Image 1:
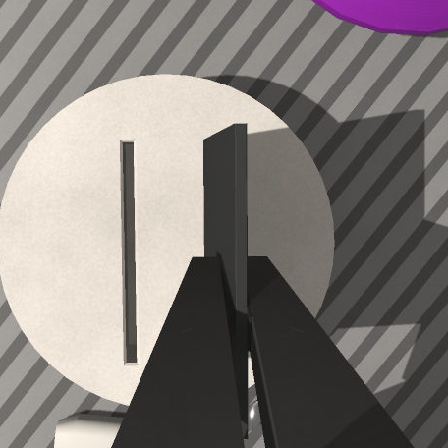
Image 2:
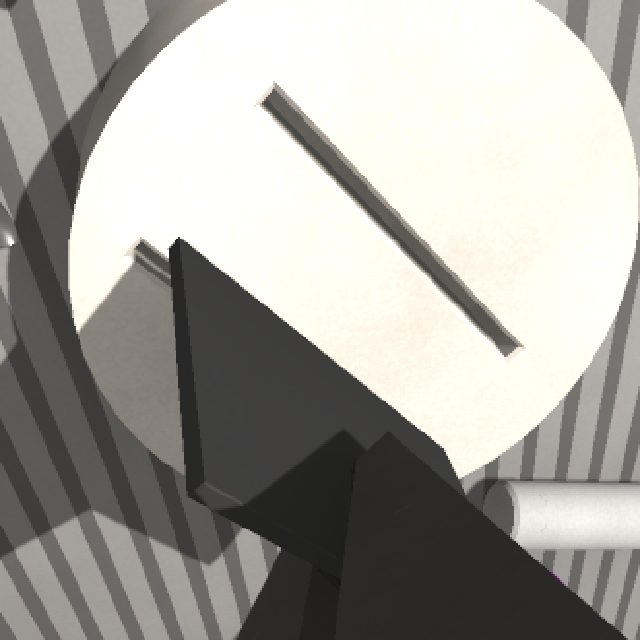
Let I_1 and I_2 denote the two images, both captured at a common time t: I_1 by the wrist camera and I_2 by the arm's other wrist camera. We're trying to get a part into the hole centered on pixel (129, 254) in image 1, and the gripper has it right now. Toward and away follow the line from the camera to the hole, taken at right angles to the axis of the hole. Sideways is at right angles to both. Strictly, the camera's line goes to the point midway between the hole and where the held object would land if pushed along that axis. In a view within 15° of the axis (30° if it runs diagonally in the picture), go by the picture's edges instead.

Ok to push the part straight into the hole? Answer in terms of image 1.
No. Tilt the part's back end 3° left, pivoting on its leading end. Shift the part 21.1 mm left and 0.7 mm down in the image. Then push it straight in.
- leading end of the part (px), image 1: [208, 255]
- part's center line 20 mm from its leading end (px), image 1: [219, 265]
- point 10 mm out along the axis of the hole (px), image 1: [128, 259]
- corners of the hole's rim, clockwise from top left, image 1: [122, 142], [133, 141], [136, 363], [126, 363]
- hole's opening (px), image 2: [409, 245]
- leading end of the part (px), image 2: [327, 363]
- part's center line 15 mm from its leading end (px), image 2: [346, 421]
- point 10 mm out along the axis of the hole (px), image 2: [428, 272]
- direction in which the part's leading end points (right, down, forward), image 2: [-0.21, -0.66, 0.72]
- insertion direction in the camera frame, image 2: [-0.23, -0.62, 0.75]
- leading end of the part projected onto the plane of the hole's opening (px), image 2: [317, 338]
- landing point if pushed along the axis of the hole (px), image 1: [206, 251]
